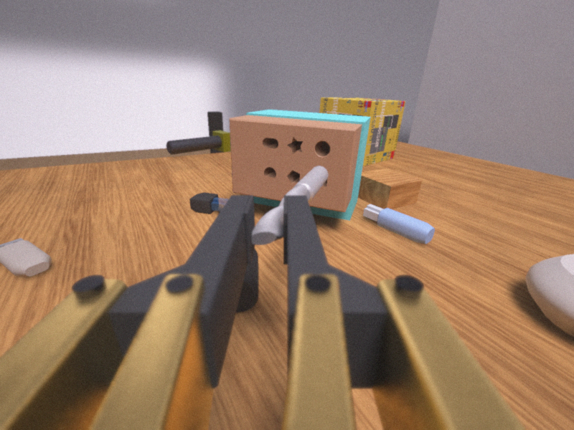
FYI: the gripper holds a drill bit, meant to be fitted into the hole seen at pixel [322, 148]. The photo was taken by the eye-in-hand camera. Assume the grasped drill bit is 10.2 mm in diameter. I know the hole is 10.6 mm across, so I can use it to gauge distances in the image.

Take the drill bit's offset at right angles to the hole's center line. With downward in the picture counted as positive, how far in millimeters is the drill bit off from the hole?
+7.1 mm
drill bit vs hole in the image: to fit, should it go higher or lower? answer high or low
high
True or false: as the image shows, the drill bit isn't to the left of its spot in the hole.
True
